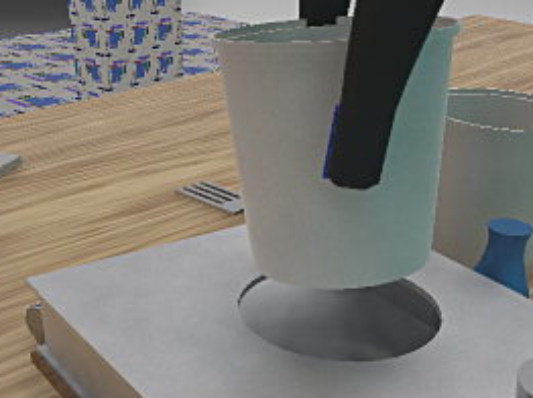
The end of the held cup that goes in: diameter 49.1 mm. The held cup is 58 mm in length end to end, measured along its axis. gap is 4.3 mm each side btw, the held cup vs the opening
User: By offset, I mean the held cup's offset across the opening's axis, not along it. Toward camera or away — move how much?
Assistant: 4.3 mm toward the camera.
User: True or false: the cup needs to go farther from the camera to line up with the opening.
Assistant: False
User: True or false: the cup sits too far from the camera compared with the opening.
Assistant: True
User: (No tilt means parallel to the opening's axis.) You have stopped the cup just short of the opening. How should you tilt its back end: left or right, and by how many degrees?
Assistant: Right, 6.6°
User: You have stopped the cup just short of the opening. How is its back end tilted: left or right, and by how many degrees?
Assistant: Left, 6.6°
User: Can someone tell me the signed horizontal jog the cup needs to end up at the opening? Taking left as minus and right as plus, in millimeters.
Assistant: +1.1 mm
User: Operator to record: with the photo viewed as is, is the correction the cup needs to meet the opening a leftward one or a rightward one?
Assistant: Rightward
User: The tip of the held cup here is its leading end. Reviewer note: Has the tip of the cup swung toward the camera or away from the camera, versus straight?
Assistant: The tip has swung 4.3° toward the camera.
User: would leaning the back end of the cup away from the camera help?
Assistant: no
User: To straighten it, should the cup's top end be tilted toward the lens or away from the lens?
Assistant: Toward the lens, 4.3 degrees.
